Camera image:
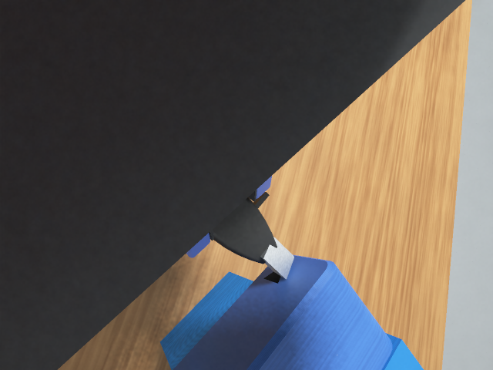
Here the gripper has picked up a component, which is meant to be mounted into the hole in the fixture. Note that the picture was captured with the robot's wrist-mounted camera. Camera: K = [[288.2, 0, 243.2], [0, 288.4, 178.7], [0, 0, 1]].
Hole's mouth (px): (275, 274)
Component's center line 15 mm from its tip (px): (255, 241)
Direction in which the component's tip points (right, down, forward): [0.70, 0.69, 0.20]
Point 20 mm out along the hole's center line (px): (241, 231)
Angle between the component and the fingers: 57.4°
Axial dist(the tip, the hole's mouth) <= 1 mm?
Yes
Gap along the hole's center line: 0.6 mm
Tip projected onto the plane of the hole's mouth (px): (286, 270)
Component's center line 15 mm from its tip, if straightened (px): (259, 236)
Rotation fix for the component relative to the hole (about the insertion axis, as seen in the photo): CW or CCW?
CCW
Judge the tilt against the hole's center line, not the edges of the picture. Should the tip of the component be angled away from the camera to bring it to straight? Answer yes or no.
no
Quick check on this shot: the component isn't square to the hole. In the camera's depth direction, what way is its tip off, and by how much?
Away from the camera, 2.4°
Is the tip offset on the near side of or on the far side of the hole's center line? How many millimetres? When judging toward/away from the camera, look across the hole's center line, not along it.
2.6 mm to the near side
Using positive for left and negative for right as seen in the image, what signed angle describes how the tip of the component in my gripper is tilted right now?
-8.4°
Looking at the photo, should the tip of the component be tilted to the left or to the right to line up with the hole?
To the left.
